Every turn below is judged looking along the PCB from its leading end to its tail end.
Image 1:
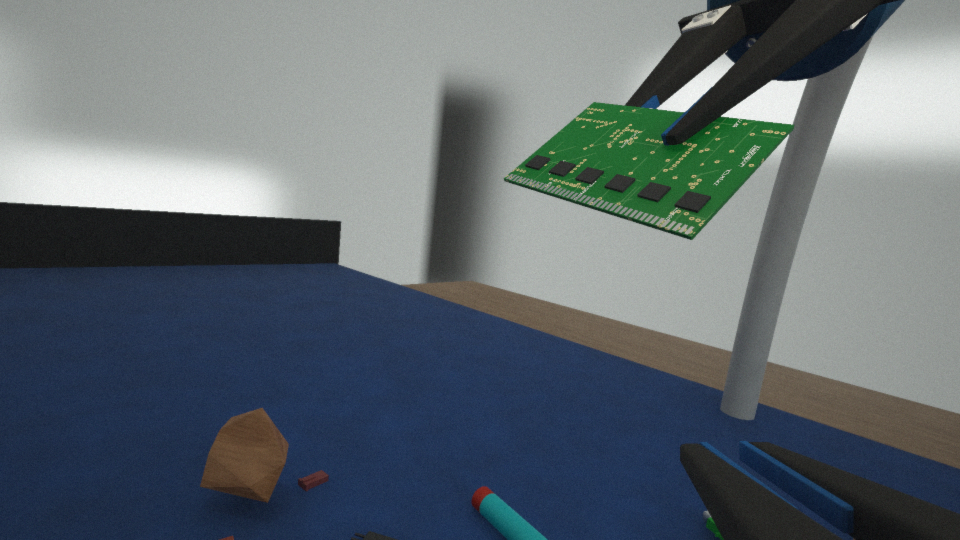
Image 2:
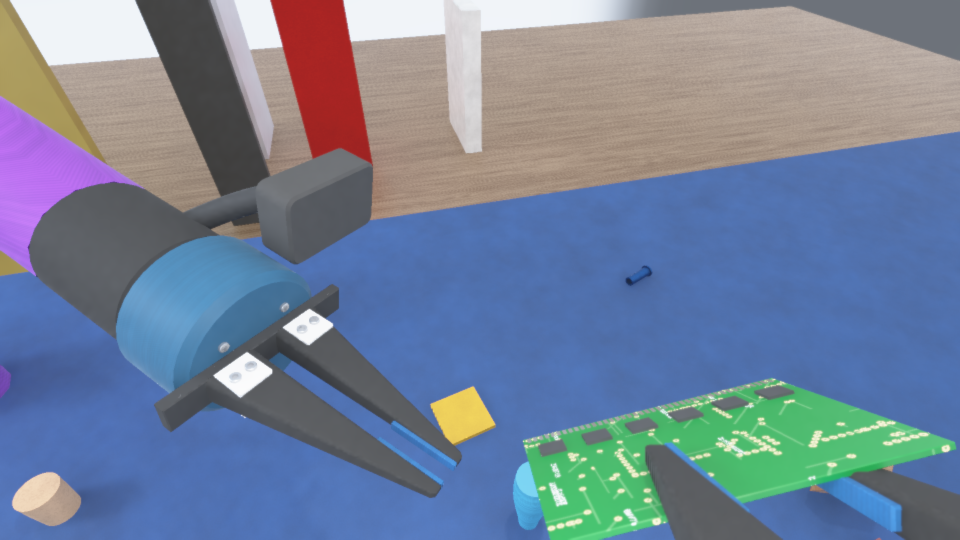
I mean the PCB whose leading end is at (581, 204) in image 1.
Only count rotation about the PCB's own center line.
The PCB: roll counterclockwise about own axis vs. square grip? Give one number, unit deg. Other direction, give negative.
-12.8
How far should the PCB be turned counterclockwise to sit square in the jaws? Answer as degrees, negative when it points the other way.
12.8
